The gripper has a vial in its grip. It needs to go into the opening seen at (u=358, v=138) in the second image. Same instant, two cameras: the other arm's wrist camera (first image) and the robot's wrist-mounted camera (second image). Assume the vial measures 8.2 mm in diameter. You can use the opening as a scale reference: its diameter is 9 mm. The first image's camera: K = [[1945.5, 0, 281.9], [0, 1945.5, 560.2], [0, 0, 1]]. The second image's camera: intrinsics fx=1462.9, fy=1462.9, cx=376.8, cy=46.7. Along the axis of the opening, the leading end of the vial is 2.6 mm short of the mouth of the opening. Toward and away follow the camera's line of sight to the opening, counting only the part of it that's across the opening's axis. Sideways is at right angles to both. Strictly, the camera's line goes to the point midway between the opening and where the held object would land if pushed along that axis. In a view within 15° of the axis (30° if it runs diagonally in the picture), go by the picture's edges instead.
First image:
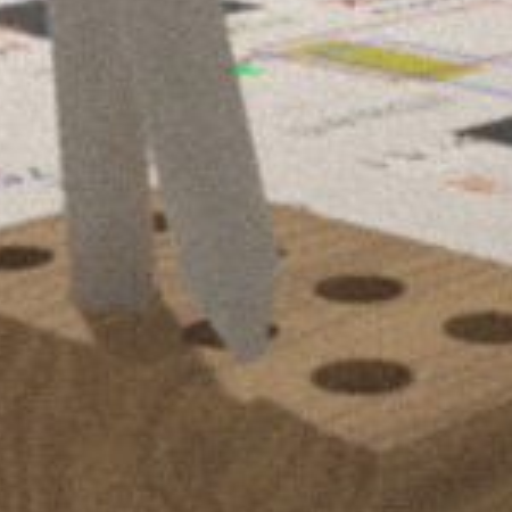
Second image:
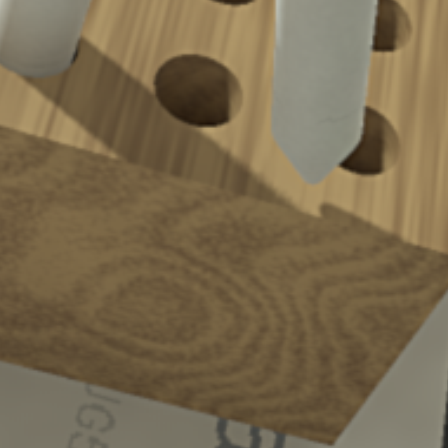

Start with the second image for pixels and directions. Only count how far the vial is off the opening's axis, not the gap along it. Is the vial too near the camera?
Yes
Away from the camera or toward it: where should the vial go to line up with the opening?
Away from it
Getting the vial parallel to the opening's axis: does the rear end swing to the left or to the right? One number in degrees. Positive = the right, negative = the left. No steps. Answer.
+14
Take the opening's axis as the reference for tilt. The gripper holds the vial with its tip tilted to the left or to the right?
The tip is tilted to the right.
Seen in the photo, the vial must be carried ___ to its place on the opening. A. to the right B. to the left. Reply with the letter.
A
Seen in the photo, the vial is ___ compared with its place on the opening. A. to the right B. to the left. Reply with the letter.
B
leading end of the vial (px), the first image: (251, 359)
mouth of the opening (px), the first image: (362, 376)
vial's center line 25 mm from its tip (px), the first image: (180, 53)
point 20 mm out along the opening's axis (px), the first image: (359, 139)
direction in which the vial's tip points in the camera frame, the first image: [0.22, 0.94, 0.26]
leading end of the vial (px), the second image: (312, 175)
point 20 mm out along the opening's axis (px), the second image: (432, 9)
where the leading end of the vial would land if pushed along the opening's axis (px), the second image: (304, 191)
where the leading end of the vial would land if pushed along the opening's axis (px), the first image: (252, 389)
